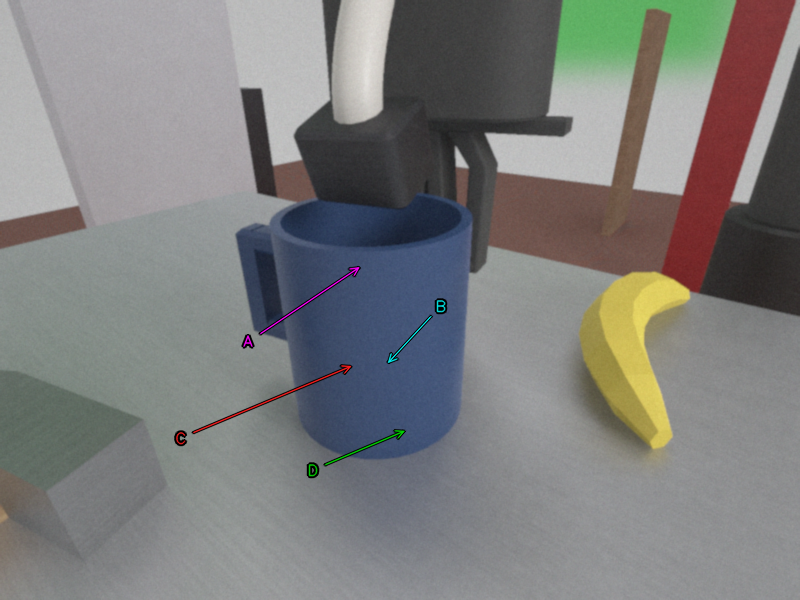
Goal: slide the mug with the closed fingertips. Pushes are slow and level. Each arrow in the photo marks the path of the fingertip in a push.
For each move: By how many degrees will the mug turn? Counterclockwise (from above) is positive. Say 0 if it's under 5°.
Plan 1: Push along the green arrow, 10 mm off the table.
22
